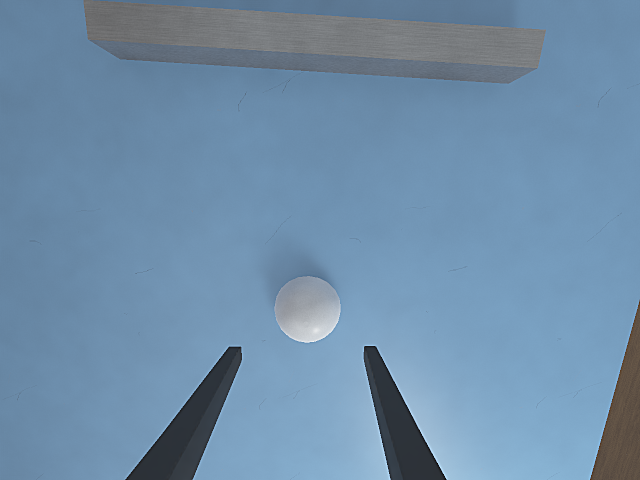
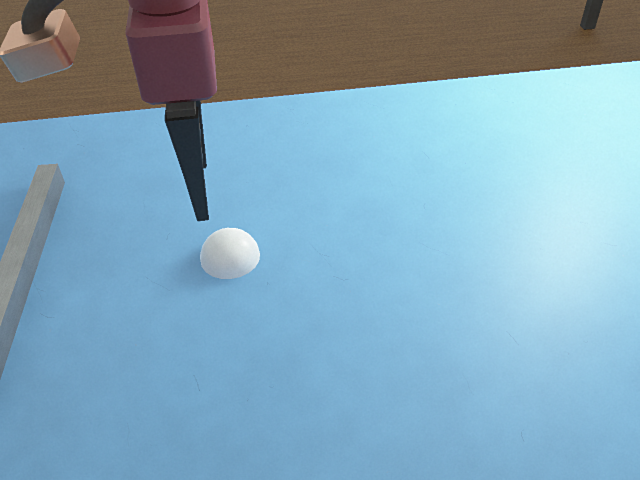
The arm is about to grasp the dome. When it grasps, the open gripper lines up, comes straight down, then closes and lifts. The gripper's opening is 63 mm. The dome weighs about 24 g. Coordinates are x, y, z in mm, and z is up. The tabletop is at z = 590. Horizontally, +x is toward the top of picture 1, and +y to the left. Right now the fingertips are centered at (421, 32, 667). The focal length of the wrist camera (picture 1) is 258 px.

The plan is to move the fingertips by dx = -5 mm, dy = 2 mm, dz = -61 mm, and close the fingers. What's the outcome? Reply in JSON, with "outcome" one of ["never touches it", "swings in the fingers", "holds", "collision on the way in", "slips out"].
{"outcome": "slips out"}

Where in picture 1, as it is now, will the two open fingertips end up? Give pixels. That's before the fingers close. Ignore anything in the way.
(264, 306) and (348, 305)
